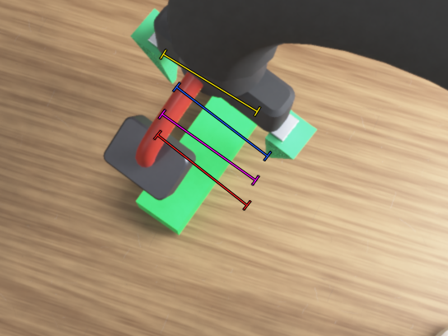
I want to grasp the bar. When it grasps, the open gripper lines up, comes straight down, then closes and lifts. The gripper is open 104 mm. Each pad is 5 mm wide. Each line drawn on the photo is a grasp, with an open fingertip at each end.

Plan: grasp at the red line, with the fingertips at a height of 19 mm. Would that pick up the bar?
Yes
